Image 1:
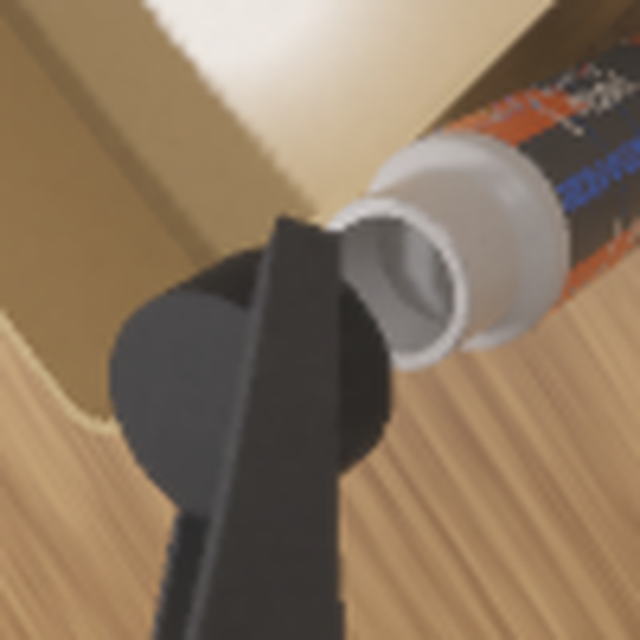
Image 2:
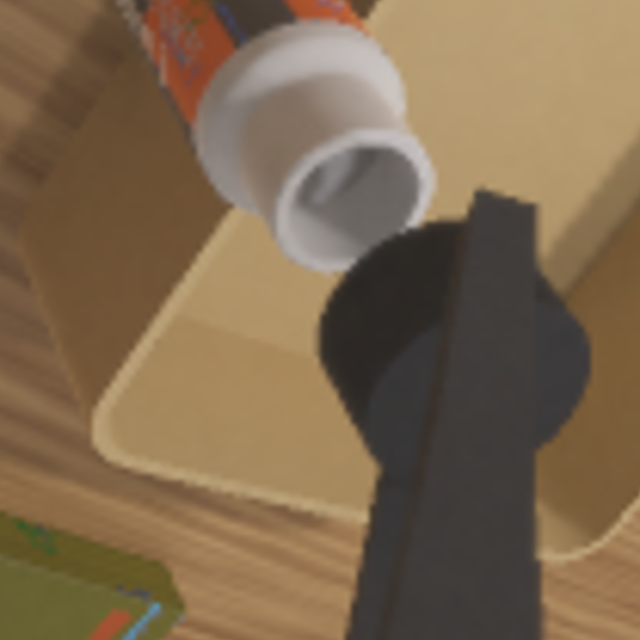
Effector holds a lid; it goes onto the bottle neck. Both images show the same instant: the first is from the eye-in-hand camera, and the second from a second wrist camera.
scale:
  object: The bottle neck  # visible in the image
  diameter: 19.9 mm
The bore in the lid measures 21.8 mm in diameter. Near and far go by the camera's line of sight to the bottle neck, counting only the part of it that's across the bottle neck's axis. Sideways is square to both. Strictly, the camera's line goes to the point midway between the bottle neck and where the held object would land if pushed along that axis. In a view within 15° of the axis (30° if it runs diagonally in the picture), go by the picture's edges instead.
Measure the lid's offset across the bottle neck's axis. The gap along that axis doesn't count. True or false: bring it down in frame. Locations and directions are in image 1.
False
